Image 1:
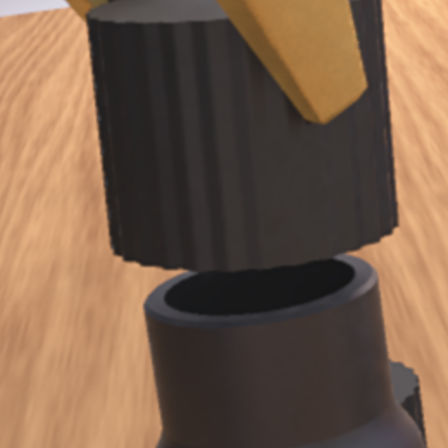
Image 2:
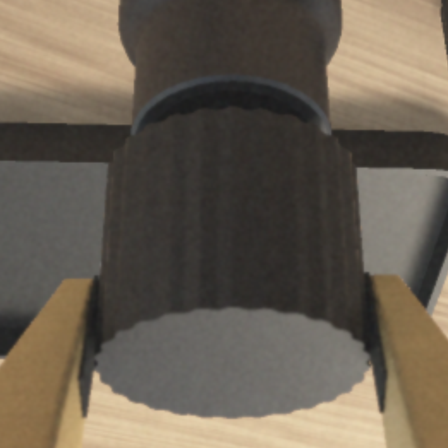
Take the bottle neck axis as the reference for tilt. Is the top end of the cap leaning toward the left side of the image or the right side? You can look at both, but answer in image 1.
Right side

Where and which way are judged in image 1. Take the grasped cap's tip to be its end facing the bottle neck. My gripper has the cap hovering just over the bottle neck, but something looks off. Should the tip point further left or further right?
Further right.
